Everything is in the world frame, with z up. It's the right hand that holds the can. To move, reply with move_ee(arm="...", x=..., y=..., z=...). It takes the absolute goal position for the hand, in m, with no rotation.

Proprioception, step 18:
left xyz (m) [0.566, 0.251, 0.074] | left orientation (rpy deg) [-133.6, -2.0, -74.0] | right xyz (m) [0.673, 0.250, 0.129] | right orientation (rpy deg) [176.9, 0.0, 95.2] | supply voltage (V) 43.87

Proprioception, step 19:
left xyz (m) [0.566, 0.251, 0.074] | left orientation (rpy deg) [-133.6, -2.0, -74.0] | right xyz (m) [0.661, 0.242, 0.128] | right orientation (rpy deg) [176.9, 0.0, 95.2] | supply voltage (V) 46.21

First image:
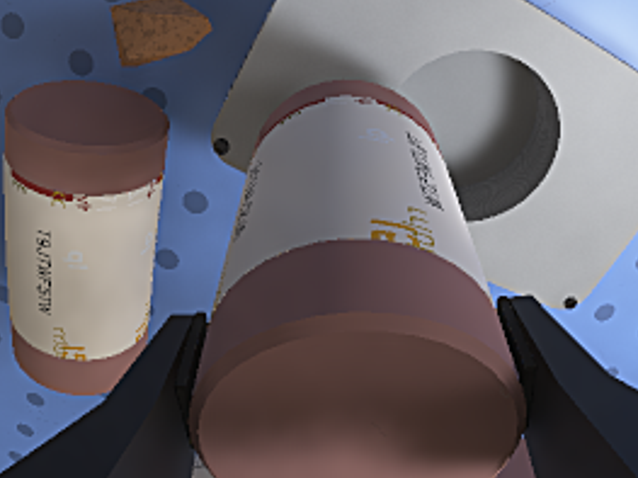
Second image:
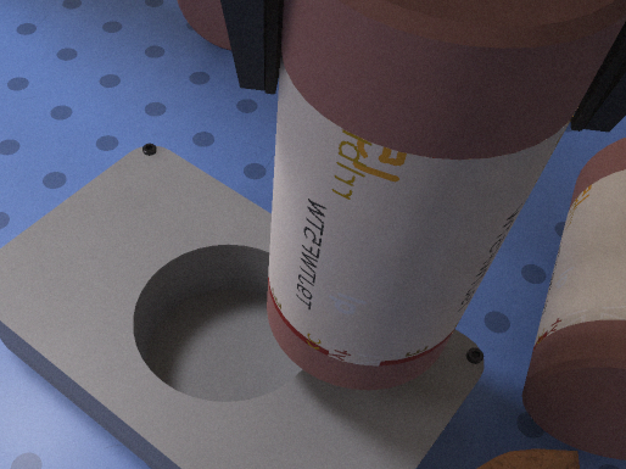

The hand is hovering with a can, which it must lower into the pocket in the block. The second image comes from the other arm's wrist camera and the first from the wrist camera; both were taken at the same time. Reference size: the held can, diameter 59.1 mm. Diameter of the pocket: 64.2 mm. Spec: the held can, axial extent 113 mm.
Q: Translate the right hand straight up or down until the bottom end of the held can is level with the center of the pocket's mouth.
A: move_ee(arm="right", x=0.661, y=0.242, z=0.115)
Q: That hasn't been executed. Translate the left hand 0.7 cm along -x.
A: move_ee(arm="left", x=0.559, y=0.251, z=0.074)
